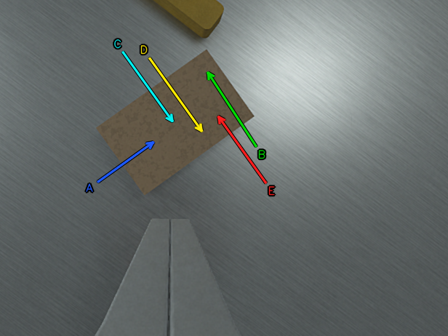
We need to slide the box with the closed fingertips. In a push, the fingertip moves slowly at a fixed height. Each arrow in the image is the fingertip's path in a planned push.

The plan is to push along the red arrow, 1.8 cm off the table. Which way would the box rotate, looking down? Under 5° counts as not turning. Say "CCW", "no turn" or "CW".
CCW
